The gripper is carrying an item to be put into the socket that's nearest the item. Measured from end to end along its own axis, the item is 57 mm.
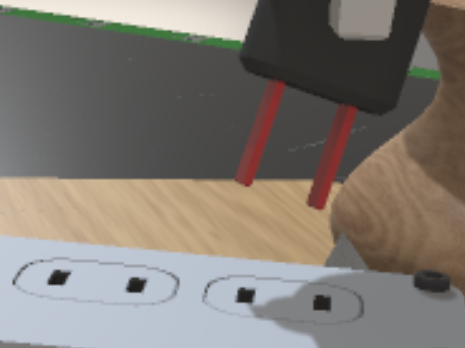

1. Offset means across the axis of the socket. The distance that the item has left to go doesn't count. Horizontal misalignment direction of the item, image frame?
left
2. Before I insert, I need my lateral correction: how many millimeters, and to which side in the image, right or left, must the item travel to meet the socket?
3 mm, right
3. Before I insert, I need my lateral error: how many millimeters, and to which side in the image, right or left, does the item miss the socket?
3 mm, left
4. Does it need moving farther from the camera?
Yes.
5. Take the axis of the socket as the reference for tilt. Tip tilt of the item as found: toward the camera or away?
As found, the tip is tilted 14° toward the camera.
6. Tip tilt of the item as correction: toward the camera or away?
As correction, the tip should be tilted 14° away from the camera.
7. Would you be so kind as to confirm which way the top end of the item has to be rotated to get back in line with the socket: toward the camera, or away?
Toward
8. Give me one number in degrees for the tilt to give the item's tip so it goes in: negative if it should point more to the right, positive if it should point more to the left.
-13°
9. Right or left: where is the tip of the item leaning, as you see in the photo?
left
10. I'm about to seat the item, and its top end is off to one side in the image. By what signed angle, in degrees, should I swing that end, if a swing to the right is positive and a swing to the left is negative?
-13°
